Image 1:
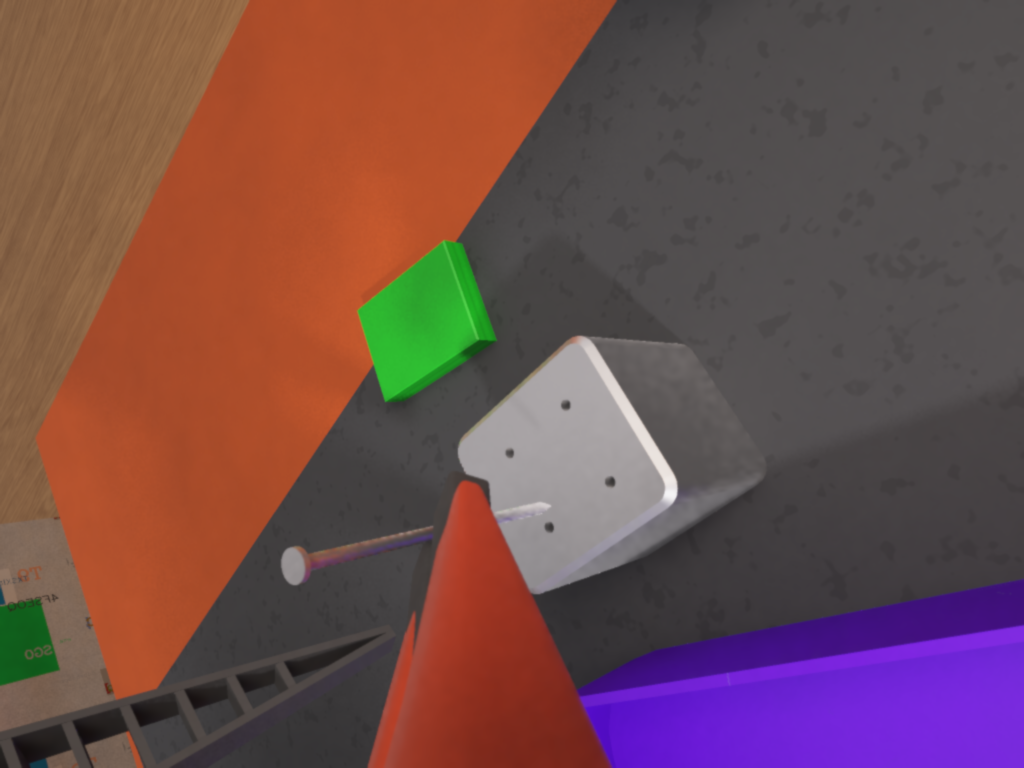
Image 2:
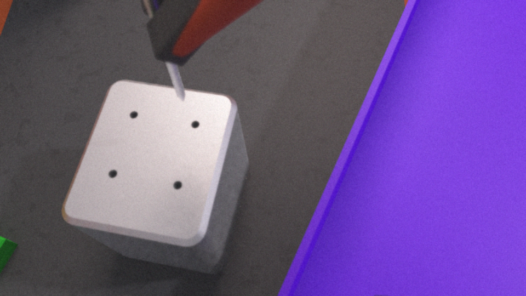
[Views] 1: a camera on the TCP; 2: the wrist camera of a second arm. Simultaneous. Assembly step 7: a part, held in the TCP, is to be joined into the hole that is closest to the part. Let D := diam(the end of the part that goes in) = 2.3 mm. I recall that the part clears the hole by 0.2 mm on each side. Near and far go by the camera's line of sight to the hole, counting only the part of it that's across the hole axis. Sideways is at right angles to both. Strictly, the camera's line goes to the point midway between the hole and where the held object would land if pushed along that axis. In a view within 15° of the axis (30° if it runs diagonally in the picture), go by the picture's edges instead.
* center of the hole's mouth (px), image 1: (610,482)
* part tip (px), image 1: (550,505)
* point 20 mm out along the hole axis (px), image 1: (557,491)
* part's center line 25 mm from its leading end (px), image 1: (471,524)
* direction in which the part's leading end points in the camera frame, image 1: [0.60, -0.01, 0.80]
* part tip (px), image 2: (183,101)
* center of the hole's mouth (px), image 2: (195,124)
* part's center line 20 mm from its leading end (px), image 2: (168,55)
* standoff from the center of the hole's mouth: 20.1 mm
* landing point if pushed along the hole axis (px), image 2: (197,133)
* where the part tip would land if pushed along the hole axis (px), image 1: (603,494)
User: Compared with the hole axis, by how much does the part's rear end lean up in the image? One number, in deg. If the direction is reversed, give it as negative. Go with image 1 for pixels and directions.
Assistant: -1
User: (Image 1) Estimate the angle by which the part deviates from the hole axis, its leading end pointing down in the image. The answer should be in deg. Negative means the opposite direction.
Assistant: -1
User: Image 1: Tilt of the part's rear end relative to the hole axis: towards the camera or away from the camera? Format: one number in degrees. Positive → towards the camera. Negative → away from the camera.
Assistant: +3
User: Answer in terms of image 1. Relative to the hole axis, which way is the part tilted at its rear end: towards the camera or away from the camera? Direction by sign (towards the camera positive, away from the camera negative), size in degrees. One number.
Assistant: +3
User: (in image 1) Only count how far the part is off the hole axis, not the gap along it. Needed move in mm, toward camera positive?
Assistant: 2.4 mm
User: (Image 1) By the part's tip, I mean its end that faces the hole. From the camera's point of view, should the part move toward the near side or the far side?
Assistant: Toward the near side.
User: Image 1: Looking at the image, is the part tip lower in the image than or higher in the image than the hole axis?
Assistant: lower
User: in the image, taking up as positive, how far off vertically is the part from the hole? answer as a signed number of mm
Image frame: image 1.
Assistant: -2.4 mm
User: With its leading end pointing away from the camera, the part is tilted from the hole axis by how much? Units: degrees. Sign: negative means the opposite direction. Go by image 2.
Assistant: -1
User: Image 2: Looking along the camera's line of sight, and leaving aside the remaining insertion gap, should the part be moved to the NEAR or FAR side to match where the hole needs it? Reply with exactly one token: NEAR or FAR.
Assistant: FAR
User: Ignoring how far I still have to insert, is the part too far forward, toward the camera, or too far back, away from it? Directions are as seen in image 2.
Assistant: It's too far forward.
